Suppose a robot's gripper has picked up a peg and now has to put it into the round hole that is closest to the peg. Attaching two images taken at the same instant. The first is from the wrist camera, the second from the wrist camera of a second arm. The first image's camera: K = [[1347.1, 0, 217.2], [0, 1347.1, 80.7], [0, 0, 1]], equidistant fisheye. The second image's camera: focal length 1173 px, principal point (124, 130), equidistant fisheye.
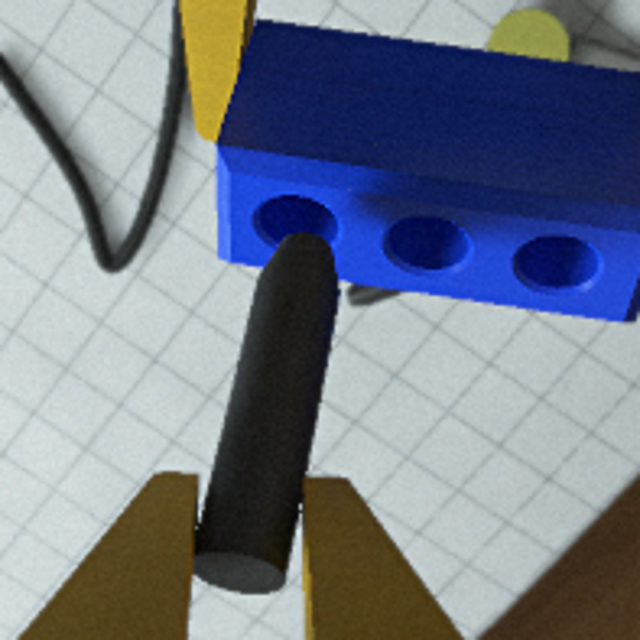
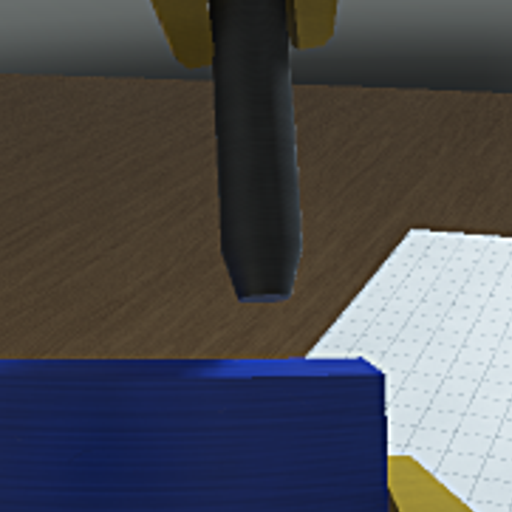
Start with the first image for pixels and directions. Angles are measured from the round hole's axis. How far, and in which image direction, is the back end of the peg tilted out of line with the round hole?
1.6° to the right

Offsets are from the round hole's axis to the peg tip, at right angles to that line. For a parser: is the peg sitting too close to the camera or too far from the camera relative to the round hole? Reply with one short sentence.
It is too close to the camera.

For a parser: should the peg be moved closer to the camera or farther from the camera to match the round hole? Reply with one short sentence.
It should be moved farther from the camera.

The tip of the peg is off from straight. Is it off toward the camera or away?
toward

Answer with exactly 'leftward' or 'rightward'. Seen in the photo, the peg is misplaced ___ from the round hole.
rightward

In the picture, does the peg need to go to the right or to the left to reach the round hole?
It needs to go to the left.
